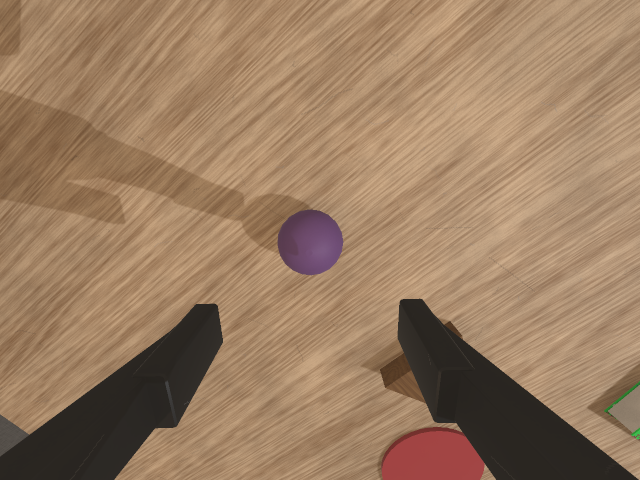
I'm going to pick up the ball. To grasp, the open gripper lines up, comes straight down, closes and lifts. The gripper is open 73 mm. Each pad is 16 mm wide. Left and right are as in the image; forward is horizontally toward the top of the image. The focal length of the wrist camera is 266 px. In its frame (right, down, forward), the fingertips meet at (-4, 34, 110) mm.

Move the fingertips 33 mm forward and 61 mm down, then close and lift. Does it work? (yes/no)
no

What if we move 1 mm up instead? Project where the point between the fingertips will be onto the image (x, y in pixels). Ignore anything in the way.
(309, 323)

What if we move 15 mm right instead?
(345, 321)
